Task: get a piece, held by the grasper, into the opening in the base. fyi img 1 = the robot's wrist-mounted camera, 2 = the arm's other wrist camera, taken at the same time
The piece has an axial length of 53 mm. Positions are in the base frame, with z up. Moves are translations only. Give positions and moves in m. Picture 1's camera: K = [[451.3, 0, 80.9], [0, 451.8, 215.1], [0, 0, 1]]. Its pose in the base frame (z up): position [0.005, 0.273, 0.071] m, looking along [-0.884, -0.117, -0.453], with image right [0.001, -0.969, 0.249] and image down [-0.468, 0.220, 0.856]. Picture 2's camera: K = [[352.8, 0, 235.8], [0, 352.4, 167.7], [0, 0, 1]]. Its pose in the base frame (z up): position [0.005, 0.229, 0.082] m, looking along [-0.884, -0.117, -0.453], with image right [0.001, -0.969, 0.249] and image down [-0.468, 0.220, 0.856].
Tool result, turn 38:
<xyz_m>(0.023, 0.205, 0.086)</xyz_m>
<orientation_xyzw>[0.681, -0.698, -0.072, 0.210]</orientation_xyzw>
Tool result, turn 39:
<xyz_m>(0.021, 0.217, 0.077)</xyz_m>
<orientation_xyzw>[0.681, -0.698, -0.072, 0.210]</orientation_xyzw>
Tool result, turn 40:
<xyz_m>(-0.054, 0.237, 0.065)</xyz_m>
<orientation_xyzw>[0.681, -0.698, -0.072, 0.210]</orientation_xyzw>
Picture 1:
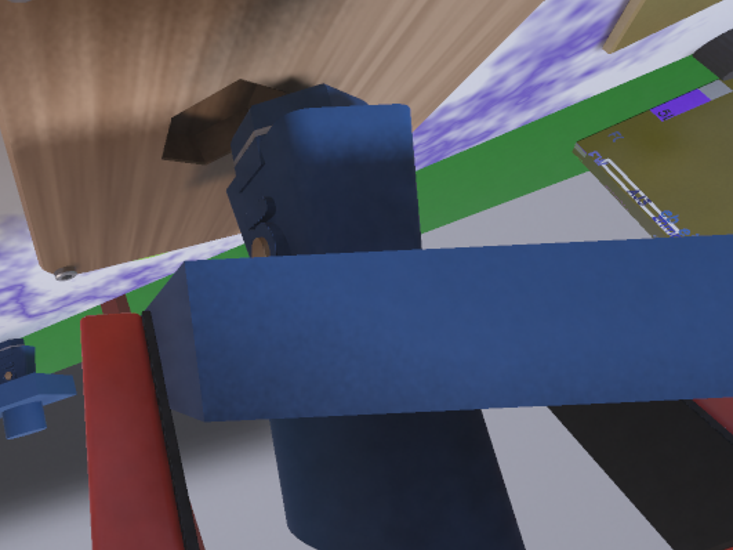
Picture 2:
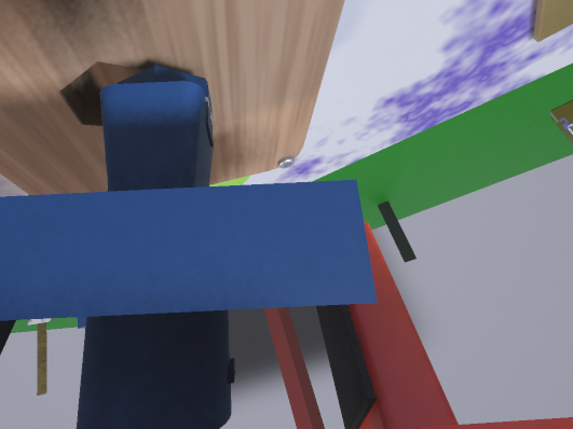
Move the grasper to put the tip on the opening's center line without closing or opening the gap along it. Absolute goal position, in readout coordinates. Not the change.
(-0.056, 0.247, 0.065)

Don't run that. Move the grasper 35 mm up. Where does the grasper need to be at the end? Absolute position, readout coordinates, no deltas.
(-0.054, 0.237, 0.100)

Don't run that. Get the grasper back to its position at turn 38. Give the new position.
(0.023, 0.205, 0.086)

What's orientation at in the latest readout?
[0.681, -0.698, -0.072, 0.210]
